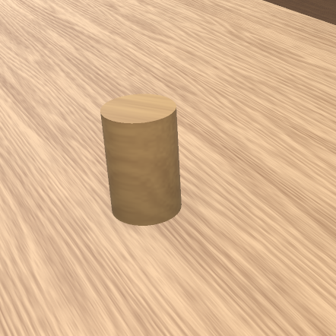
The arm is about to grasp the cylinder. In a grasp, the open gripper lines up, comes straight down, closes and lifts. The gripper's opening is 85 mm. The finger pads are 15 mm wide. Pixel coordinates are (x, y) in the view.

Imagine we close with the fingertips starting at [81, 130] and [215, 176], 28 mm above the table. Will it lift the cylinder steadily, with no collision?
Yes
